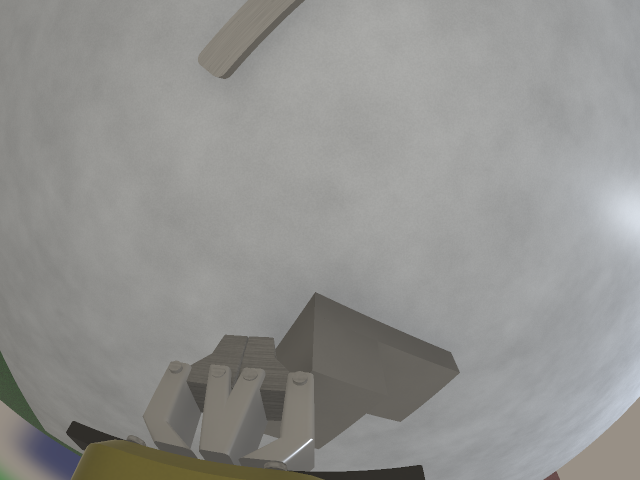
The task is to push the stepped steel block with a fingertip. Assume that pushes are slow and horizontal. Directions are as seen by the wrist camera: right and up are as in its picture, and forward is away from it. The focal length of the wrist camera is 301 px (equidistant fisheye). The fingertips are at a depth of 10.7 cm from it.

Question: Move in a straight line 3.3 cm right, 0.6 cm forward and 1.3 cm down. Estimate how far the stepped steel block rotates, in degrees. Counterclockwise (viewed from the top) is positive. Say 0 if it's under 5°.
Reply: -24
